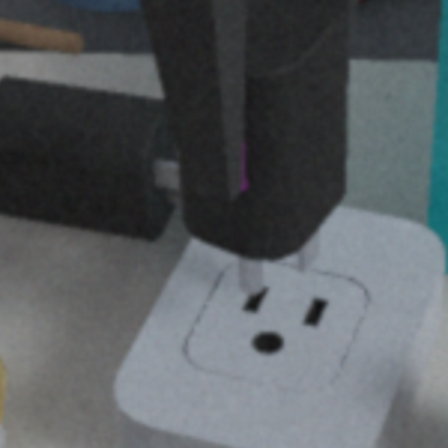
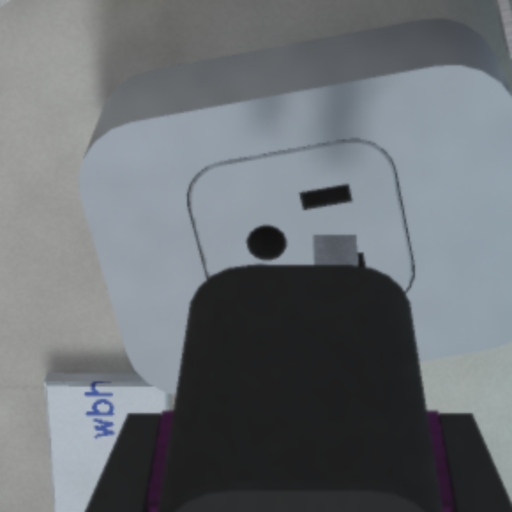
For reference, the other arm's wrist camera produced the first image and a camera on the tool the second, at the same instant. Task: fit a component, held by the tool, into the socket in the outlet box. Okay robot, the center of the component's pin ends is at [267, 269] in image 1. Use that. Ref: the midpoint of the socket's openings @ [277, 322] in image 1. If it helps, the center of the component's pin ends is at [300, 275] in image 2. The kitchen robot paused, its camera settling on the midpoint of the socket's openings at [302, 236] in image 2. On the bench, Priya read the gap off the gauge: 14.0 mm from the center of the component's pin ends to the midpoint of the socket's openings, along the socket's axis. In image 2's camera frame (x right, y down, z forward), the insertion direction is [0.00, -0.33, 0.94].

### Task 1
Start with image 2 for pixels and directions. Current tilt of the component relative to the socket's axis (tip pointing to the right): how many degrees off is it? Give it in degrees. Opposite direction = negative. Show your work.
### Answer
Tip at [300, 275]
30 mm back along its center line: [300, 406]
If it were straight, that would be at [300, 406]
The difference has a component of 0.0 px to the right
At about 7.96 px/mm, that's 0.0 / 7.96 = 0.0 mm
Its tail end leans asin(0.0 / 30) = 0° that way
So: 0

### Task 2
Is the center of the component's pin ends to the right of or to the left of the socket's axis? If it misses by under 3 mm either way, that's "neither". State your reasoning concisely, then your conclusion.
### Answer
Tip at [300, 275], socket at [302, 236]
Gap along the axis ≈ 14.0 mm
Pushed straight in, it lands at [300, 227]
Its miss has a component of 2.1 px to the left
Scale that way ≈ 6.18 px/mm
Offset = 2.1 / 6.18 = 0.3 mm
So: neither

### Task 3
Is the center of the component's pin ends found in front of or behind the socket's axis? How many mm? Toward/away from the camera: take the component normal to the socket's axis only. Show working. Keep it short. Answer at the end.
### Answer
Image 2: tip at [300, 275], socket at [302, 236]
Image 1: tip at [267, 269], socket at [277, 322]
Let g be the gap along the axis, d the offset away from image 2's camera, and s the offset to the right in image 2
s ≈ -0.3 mm
In image 2 it looks 5.6 mm out along the axis: 0.51 g + 0.86 d = 5.6
In image 1 it looks 10.3 mm out along the axis: 0.71 g - 0.36 d + 0.61 s = 10.3
Solving: g = 13.9 mm, d = -1.7 mm
So: in front, 1.7 mm

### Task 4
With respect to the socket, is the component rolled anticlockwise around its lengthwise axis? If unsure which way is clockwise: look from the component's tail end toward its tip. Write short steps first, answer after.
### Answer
Across its tip, its midline runs from [245, 275] to [354, 275]
Matched to the socket, that would run from [246, 284] to [353, 265]
So it's rolled about 11° clockwise
So: no
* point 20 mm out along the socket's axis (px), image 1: [275, 248]
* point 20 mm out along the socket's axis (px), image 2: [302, 308]
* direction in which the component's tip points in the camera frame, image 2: [0.00, -0.33, 0.94]
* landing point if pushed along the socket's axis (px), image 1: [268, 320]

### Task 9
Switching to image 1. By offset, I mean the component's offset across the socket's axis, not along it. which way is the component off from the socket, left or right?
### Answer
left

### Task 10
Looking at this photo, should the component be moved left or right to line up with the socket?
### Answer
It should be moved right.
